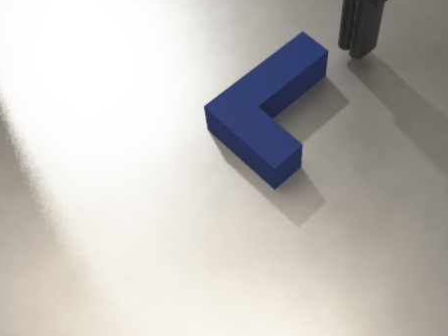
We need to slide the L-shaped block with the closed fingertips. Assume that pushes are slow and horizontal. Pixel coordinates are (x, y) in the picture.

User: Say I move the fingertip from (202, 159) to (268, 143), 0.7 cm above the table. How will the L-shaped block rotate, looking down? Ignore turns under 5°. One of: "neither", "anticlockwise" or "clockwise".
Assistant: anticlockwise

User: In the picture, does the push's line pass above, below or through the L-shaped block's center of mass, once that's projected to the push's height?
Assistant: Below it

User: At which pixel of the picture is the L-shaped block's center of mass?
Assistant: (267, 107)

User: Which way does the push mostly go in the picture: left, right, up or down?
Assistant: right
